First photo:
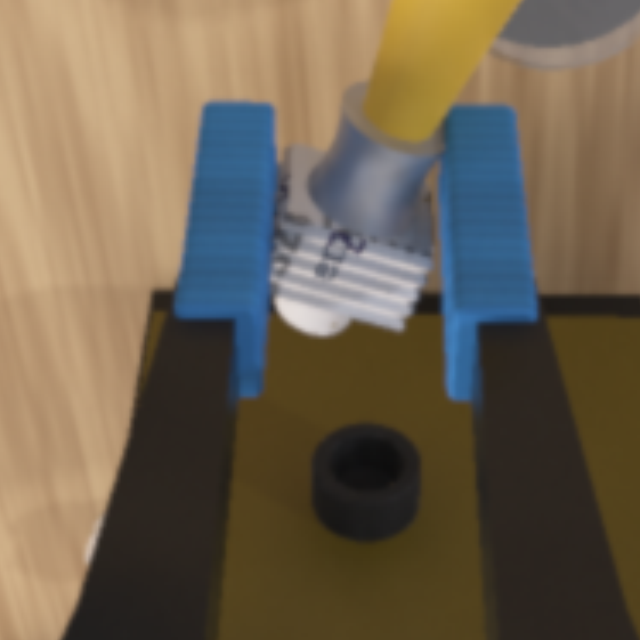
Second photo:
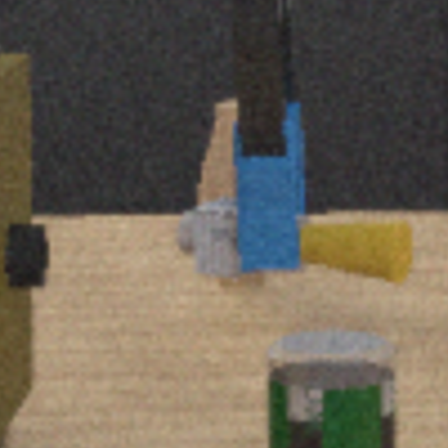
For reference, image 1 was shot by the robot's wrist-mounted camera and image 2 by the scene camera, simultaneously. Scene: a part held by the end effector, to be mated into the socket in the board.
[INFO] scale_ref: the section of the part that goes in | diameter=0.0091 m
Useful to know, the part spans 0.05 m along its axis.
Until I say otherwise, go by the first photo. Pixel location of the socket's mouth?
(366, 461)

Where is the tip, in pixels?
(311, 307)

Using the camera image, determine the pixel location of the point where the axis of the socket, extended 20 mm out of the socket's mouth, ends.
(368, 346)

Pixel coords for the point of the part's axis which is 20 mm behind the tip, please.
(372, 173)

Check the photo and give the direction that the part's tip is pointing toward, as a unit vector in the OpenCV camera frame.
[-0.34, 0.75, 0.57]

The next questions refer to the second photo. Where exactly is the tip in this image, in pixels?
(185, 233)

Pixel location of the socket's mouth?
(44, 256)

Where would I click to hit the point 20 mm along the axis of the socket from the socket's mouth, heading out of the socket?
(136, 256)

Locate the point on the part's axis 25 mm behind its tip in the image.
(291, 242)

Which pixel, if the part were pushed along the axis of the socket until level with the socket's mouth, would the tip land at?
(48, 232)

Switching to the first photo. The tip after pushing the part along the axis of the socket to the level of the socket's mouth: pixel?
(313, 484)

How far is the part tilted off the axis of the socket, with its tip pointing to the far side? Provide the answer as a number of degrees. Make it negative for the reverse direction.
-1

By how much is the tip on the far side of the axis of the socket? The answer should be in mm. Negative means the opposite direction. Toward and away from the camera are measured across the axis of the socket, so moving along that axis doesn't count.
-4

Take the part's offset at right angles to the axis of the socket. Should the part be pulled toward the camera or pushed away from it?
pushed

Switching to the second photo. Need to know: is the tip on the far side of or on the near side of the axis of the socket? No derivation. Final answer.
far side
